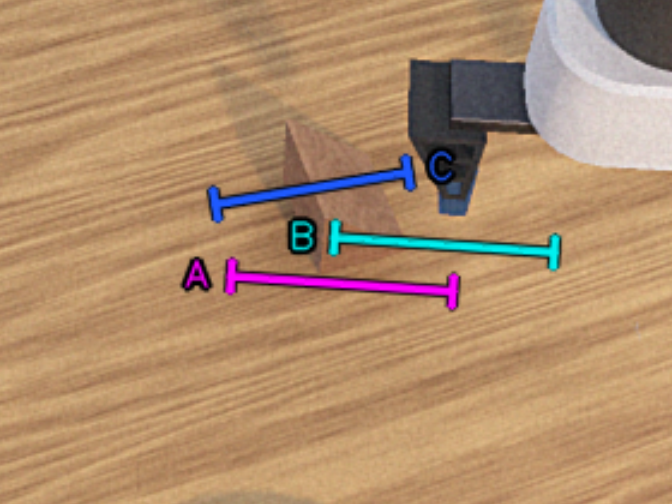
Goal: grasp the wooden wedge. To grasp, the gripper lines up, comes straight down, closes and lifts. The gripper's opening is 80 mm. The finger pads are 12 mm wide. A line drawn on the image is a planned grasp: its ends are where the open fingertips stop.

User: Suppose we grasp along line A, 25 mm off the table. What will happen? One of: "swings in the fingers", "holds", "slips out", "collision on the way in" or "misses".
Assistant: misses
